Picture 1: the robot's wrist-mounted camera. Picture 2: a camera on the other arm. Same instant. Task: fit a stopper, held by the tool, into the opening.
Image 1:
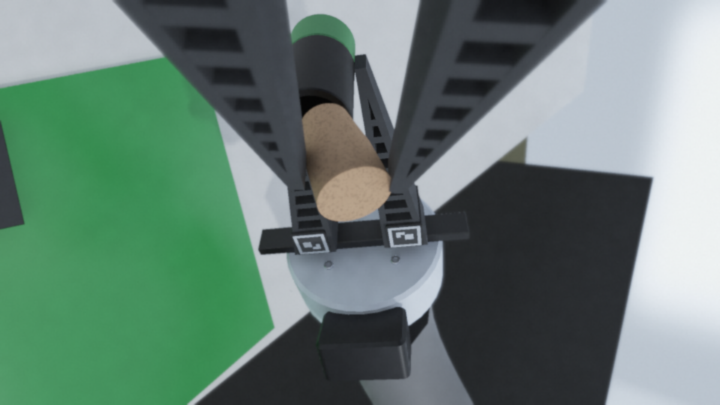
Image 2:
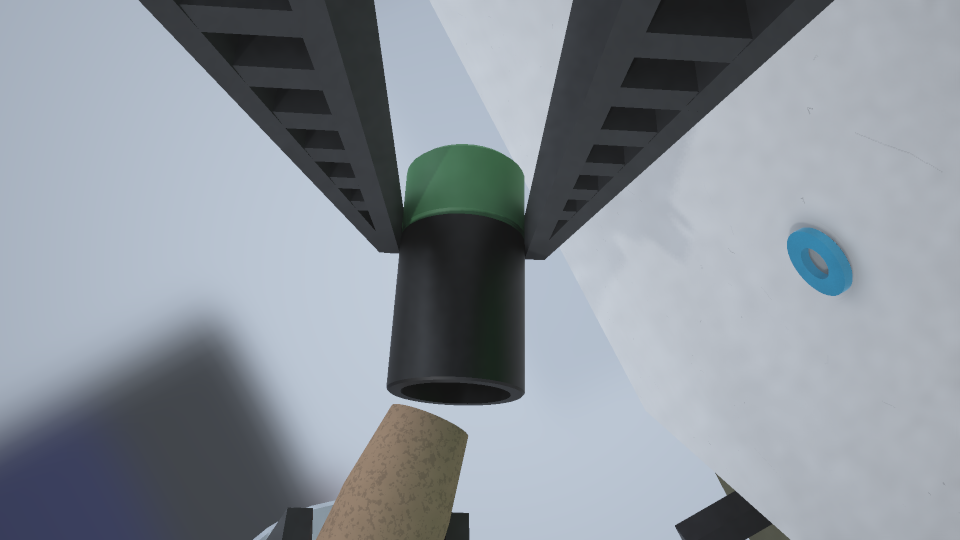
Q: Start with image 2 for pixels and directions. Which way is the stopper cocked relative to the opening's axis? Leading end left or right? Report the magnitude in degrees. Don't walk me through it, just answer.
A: 19 deg right
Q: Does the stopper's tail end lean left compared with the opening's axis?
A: Yes
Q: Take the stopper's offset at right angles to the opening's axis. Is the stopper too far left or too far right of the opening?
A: left
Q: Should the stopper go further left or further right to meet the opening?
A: right
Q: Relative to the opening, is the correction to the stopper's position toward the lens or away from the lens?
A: Toward the lens
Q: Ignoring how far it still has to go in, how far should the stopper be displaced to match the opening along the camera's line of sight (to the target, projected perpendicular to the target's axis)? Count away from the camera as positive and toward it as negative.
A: -2 mm
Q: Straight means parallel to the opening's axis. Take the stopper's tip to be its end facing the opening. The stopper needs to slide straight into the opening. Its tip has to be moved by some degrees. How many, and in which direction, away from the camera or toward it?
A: 3 degrees, toward the camera.
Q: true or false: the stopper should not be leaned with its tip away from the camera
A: true
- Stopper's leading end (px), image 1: (324, 124)
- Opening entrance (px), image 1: (313, 122)
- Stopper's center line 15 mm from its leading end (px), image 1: (339, 159)
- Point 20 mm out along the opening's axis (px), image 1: (307, 169)
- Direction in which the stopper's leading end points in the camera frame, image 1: [-0.32, -0.74, 0.60]
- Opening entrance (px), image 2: (455, 393)
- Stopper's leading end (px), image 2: (429, 421)
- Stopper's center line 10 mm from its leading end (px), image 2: (406, 477)
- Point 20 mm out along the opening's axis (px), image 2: (449, 517)
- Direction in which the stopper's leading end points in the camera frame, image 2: [0.34, -0.83, 0.44]
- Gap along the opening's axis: 0.5 cm
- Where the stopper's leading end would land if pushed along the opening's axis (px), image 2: (431, 395)
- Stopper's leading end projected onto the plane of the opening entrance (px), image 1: (325, 114)
